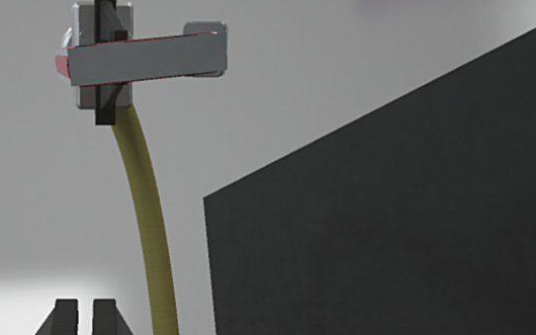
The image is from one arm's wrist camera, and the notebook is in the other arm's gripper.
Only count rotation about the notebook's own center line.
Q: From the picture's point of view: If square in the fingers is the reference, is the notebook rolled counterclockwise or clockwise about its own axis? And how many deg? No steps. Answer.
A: counterclockwise, 5°
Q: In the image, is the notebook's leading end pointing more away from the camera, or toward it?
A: toward
